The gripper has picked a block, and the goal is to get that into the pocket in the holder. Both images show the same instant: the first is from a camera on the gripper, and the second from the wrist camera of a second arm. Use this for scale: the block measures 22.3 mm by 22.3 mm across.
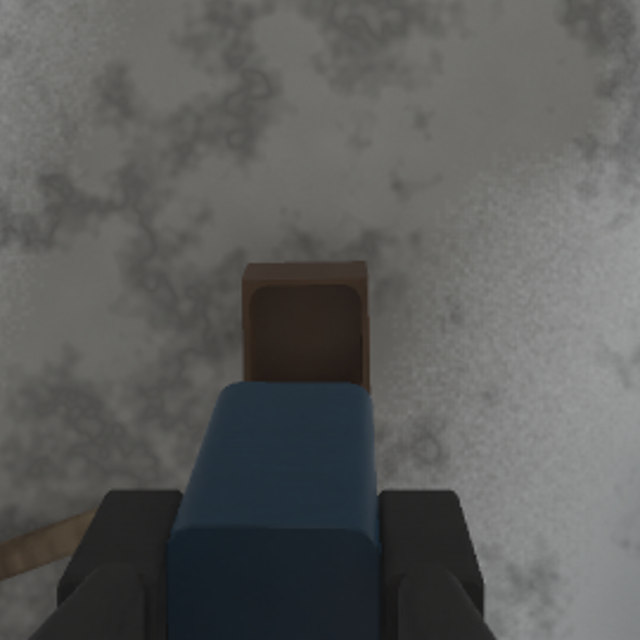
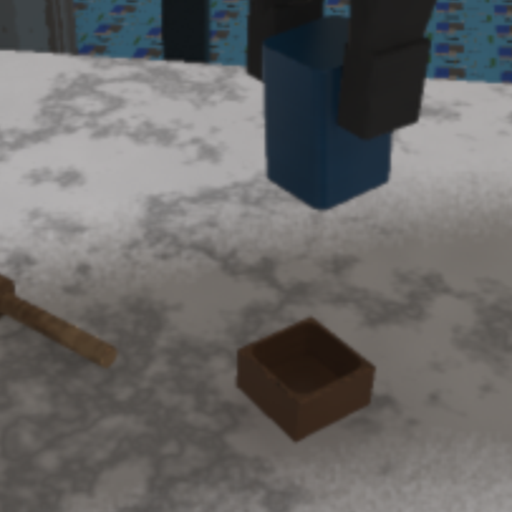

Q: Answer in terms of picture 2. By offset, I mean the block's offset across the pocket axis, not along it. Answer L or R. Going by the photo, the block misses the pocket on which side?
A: R

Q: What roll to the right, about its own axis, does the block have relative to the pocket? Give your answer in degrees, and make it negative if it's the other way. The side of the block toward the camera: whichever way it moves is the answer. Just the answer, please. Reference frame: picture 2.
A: -1

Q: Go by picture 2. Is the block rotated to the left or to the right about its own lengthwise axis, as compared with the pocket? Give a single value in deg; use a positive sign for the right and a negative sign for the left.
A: -1

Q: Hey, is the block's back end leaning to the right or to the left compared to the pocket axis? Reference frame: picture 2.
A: left

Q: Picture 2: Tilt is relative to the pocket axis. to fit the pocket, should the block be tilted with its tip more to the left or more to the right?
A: left

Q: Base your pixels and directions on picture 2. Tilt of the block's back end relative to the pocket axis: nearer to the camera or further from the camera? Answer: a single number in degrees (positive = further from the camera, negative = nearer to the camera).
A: -2

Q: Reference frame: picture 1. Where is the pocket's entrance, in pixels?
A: (306, 341)

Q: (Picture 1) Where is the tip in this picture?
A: (294, 457)

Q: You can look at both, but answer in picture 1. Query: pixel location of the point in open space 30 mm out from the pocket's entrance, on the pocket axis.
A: (300, 395)

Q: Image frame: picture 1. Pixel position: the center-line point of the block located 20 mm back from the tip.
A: (283, 544)

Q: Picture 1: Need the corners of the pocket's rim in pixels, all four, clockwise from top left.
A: (248, 286), (361, 284), (363, 396), (250, 398)

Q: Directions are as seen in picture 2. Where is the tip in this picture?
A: (326, 177)

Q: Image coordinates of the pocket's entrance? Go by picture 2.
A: (305, 356)

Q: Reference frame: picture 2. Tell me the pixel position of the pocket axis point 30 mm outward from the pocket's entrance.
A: (314, 268)

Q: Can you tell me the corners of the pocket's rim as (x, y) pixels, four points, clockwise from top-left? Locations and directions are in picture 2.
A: (245, 349), (310, 319), (367, 364), (299, 398)

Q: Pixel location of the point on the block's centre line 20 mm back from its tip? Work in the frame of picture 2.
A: (328, 100)

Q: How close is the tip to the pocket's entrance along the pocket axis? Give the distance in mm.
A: 56.1 mm

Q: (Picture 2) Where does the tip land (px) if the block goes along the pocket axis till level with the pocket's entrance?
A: (308, 355)

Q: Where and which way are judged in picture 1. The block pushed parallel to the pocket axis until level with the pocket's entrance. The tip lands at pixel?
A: (306, 336)

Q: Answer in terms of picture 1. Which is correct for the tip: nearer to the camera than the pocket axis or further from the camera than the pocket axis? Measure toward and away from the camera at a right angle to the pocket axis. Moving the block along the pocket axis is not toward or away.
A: nearer

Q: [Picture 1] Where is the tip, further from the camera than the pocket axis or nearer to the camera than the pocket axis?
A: nearer
